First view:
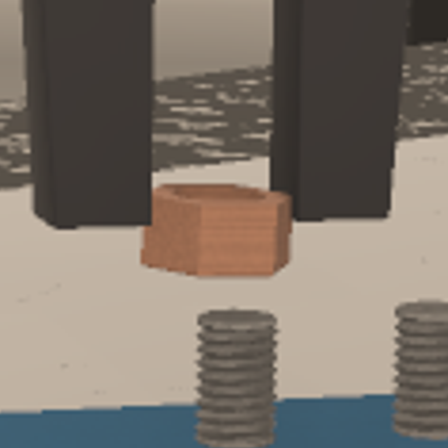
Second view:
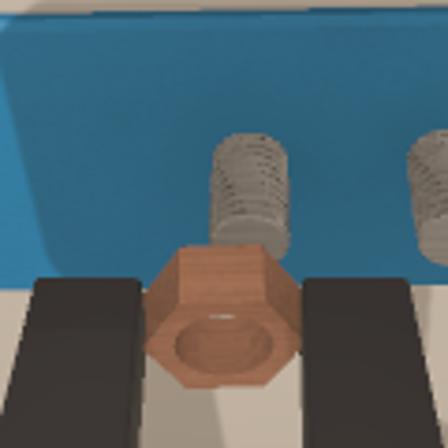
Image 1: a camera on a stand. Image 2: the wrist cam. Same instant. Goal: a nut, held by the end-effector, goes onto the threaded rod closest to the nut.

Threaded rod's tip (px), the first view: [237, 316]
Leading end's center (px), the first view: [215, 265]
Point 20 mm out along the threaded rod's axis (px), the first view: [242, 106]
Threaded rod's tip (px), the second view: [249, 244]
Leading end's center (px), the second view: [222, 289]
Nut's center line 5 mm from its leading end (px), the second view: [223, 330]
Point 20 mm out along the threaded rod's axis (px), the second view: [249, 417]
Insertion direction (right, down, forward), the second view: [0.00, -0.73, 0.68]
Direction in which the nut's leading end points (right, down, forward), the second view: [-0.03, -0.73, 0.69]
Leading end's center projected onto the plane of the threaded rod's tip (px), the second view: [223, 249]
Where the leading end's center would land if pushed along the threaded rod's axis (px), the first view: [214, 318]
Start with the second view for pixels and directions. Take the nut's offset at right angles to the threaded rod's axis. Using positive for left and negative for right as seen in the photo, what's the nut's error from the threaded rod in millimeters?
+2 mm
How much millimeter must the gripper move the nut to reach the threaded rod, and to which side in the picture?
2 mm to the right
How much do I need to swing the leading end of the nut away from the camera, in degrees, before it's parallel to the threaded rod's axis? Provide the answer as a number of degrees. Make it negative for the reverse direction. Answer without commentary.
0
